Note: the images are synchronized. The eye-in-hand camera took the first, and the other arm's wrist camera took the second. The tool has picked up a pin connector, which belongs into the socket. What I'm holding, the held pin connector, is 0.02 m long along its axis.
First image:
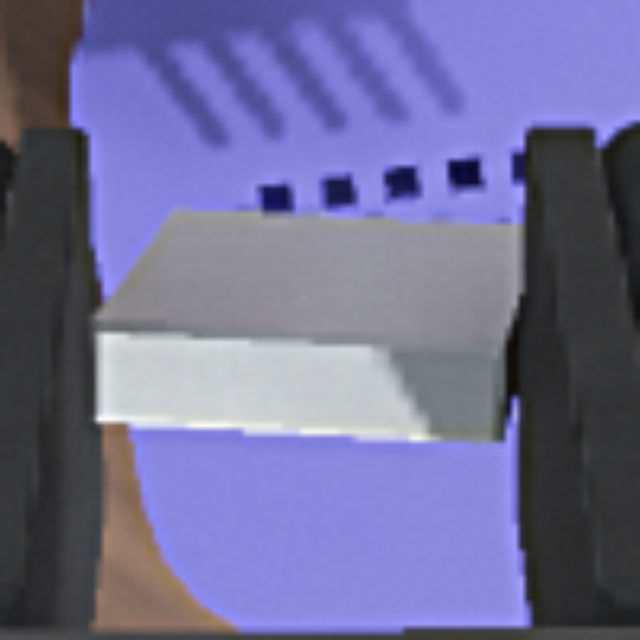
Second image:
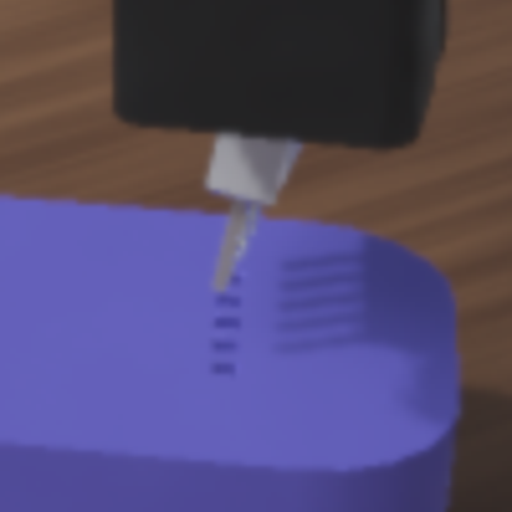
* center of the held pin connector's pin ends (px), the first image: (376, 219)
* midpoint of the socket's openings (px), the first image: (401, 183)
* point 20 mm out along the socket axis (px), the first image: (415, 413)
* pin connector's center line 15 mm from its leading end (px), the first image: (318, 338)
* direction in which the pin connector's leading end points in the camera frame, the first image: [0.17, -0.31, 0.93]
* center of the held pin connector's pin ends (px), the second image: (234, 258)
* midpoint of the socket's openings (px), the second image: (228, 321)
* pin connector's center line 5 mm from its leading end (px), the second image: (255, 173)
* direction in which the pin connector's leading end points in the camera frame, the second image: [-0.18, 0.92, 0.34]
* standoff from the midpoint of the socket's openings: 3.4 mm
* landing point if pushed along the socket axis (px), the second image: (230, 312)
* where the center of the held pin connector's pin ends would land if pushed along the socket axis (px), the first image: (375, 185)
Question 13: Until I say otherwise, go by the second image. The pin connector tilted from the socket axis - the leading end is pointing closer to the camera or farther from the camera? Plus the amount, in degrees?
closer, 8 degrees
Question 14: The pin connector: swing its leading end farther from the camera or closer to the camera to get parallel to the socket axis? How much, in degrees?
farther, 8 degrees
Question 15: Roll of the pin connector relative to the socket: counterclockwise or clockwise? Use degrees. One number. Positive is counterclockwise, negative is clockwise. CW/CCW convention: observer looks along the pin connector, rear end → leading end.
-8
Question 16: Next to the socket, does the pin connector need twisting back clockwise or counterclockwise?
counterclockwise
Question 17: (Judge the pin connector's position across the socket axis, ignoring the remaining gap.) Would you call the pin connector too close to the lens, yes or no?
No
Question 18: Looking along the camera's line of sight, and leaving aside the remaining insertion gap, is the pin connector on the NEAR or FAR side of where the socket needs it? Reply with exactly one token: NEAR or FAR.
FAR
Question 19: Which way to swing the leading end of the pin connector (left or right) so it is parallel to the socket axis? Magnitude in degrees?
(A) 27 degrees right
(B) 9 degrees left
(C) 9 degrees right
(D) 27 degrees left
C
